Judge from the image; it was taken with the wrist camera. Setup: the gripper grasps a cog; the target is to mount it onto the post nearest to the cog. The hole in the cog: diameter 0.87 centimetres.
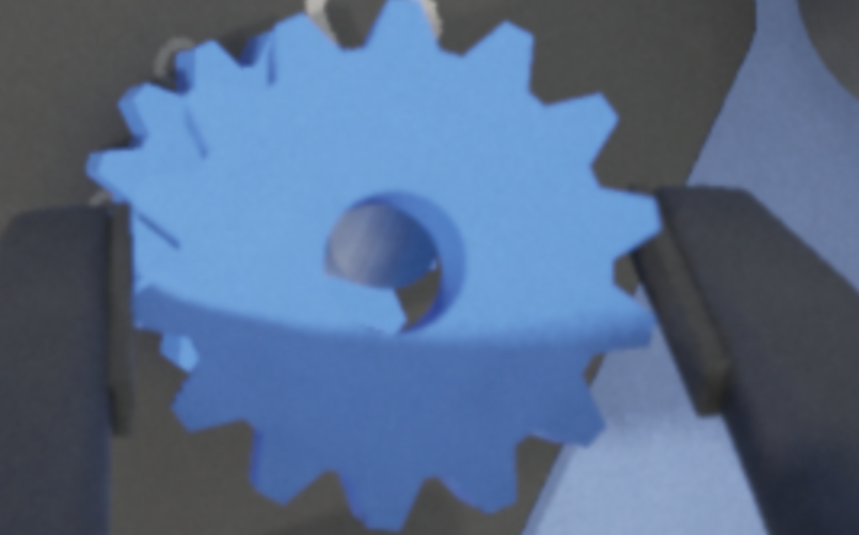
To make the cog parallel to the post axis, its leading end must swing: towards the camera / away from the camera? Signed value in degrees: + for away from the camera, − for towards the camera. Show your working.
If it were straight, the cog would be seen about 17° from end-on
It's seen about 7° from end-on
Its tail end leans 17 - 7 = 10° towards the camera, so its leading end points away from the camera
Answer: -10
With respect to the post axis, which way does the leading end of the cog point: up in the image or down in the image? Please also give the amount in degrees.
5° down
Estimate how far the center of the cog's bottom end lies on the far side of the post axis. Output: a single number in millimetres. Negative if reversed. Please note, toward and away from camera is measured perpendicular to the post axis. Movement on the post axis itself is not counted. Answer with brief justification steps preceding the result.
Leading end at (376, 270), post at (386, 229)
Gap along the axis ≈ 5.1 mm
Pushed straight on, it lands at (354, 265)
Its miss has a component of 24.1 px towards the camera
Scale that way ≈ 13.99 px/mm
Offset = 24.1 / 13.99 = 1.7 mm
Answer: -1.7
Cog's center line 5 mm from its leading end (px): (385, 266)
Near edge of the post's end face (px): (328, 218)
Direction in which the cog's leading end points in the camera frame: [0.00, 0.04, 1.00]
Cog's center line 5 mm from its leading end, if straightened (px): (399, 275)
